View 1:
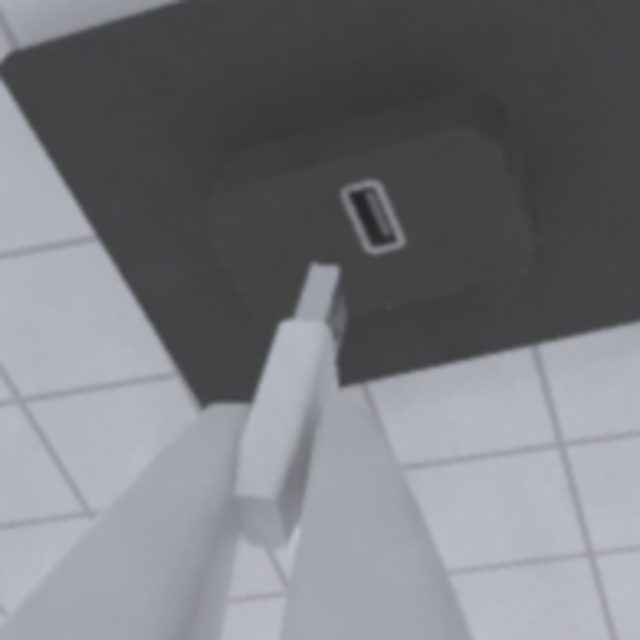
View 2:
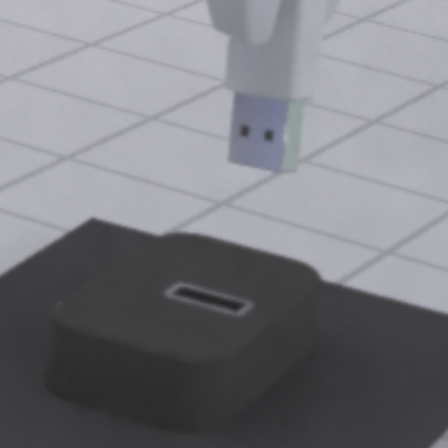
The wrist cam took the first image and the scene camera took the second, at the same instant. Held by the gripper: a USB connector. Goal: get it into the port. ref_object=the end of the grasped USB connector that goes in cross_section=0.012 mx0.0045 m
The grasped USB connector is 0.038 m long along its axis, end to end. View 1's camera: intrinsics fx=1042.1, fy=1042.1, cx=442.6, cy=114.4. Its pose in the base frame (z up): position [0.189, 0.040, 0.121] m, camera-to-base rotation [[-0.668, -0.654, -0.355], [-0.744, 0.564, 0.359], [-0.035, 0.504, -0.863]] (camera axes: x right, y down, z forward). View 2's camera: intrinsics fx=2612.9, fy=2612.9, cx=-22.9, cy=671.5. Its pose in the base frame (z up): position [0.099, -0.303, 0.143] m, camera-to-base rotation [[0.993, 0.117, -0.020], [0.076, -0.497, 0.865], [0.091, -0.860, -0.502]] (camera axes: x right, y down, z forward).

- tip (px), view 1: (329, 291)
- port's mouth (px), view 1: (373, 217)
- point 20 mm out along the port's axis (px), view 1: (361, 293)
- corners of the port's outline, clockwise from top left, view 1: (346, 192), (374, 185), (399, 242), (371, 248)
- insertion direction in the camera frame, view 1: [0.03, -0.50, 0.86]
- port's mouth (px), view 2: (208, 299)
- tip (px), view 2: (262, 166)
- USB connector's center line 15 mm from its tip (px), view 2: (271, 76)
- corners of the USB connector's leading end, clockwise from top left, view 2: (226, 161), (243, 160), (298, 171), (281, 173)
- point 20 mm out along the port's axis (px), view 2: (224, 189)
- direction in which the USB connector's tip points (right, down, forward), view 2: [-0.06, 0.94, 0.34]
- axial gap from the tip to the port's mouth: 24.5 mm
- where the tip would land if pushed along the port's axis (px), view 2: (241, 302)
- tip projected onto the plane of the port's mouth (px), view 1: (348, 198)

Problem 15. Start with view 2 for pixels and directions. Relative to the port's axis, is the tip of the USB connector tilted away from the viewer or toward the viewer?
toward

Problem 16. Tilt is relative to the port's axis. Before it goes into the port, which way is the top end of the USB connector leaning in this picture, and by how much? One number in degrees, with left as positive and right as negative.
2.9°

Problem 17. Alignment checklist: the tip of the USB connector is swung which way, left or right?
right

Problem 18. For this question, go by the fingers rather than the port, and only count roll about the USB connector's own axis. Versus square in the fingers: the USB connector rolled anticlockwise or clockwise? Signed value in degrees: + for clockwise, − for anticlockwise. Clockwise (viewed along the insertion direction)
-0.8

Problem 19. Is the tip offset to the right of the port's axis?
yes

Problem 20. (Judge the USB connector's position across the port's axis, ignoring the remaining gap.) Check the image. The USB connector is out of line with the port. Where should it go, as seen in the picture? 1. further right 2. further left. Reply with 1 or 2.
2

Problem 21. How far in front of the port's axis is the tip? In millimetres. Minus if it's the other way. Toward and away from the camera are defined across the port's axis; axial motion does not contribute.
-0.8

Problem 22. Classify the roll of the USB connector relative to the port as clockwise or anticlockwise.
clockwise

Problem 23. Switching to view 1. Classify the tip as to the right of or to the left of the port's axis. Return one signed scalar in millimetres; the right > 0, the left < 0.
-4.8

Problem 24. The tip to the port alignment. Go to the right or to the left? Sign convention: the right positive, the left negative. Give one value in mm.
4.8
